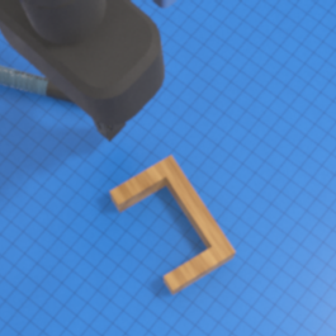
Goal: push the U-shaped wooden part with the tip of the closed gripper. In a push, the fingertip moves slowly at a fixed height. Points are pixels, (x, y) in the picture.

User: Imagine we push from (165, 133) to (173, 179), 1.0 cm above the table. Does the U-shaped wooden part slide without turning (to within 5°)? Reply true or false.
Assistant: true
